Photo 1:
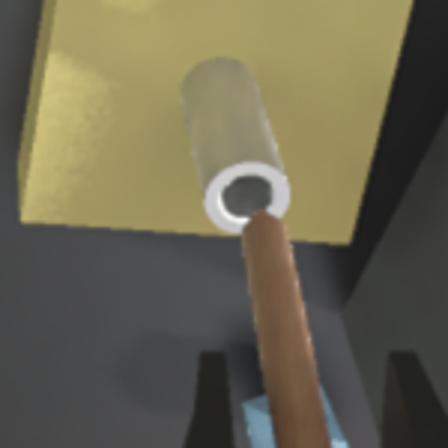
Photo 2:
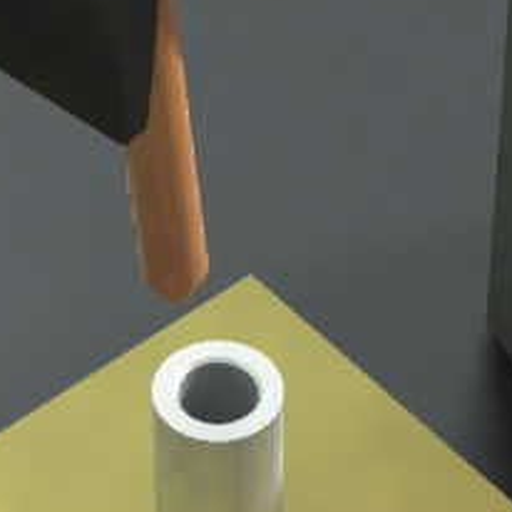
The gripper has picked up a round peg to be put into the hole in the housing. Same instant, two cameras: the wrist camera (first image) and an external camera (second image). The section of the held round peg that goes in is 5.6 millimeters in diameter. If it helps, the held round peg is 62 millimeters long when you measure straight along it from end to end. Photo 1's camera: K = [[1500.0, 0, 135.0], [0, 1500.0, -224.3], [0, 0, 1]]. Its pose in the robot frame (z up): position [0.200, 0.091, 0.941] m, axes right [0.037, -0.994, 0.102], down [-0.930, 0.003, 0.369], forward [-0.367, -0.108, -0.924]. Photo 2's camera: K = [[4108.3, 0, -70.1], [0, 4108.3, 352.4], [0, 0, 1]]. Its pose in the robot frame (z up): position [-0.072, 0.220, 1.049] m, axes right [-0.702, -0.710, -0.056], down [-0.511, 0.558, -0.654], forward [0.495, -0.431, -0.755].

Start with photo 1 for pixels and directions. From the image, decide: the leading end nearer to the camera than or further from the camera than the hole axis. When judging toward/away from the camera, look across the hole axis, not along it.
nearer

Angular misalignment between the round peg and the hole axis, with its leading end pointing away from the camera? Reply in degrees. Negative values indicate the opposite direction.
+3.4

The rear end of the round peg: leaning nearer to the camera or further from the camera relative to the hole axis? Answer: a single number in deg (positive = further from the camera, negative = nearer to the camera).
-3.4
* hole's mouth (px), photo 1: x=247, y=198
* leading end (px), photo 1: x=260, y=216
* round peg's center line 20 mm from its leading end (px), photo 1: x=281, y=328
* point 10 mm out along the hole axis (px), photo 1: x=261, y=250
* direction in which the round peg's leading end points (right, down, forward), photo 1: [-0.03, -0.33, 0.94]
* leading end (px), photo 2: x=177, y=294
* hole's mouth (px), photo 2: x=217, y=390
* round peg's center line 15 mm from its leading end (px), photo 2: x=161, y=173
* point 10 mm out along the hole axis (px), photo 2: x=217, y=311
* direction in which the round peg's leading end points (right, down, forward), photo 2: [0.13, 0.63, 0.76]
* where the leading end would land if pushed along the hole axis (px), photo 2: x=179, y=366
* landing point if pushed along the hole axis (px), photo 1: x=248, y=170

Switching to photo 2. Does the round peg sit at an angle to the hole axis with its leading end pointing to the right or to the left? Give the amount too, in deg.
right, 4.5°
